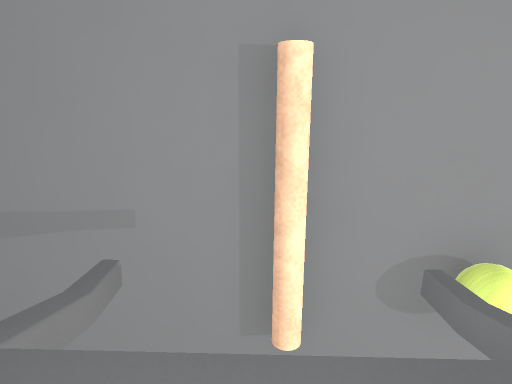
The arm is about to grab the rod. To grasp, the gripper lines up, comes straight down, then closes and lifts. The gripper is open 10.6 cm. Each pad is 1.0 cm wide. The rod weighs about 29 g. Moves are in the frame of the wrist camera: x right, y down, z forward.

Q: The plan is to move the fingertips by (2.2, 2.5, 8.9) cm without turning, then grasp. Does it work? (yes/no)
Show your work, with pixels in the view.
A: Open fingertips: (215, 278) and (387, 284)
Their height above the table: 0.9 cm
Way in: clear.
The fingers overlap it by 0.9 cm from their tips.
Width at the pads: 1.8 cm
Once gripped, the pads press on it about 5° from head-on.
Weight: about 29 g
Center of mass: (290, 207), 4.7 cm horizontally from the middle of where it's gripped
The pads can hold that.
Answer: yes

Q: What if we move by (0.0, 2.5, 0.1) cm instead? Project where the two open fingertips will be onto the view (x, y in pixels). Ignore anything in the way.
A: (122, 345) and (421, 352)

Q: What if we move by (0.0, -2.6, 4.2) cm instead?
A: (157, 197) and (378, 205)

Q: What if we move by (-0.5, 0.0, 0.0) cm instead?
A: (108, 273) and (409, 282)

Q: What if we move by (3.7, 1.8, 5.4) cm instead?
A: (237, 282) and (443, 288)
